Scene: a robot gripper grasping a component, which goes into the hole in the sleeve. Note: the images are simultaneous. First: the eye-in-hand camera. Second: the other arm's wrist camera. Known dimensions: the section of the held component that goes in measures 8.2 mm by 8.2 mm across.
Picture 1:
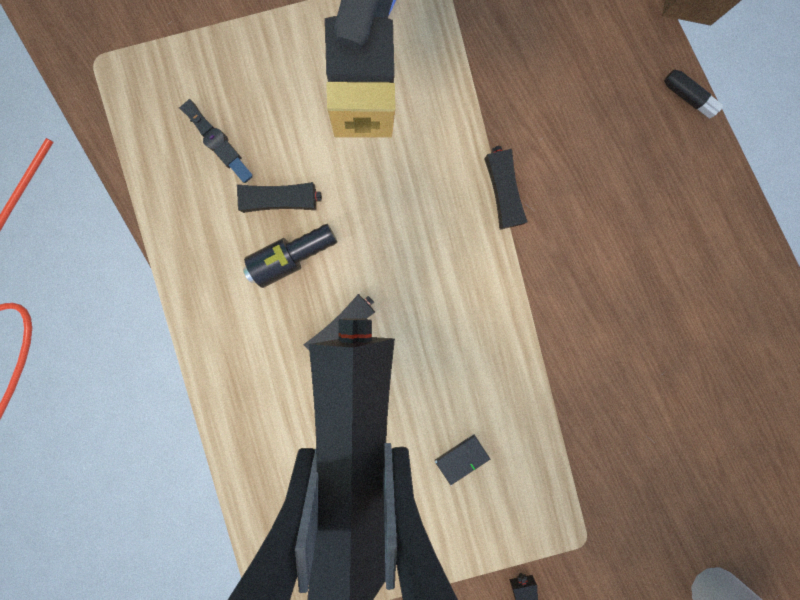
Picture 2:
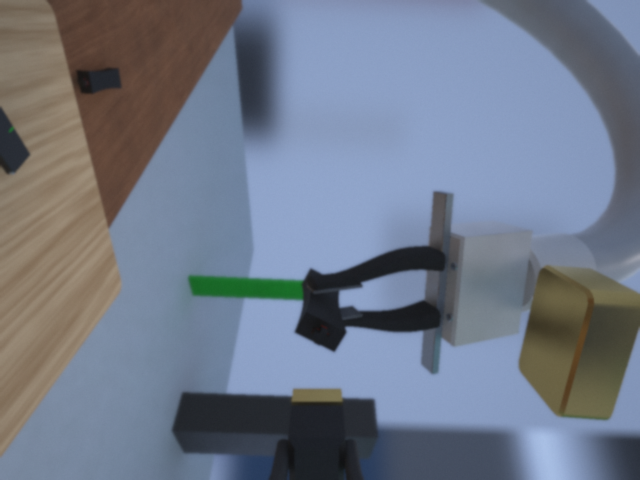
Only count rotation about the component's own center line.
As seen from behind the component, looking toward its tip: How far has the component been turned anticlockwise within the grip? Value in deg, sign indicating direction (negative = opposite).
28
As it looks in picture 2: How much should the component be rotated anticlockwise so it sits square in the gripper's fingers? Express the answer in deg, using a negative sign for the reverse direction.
28
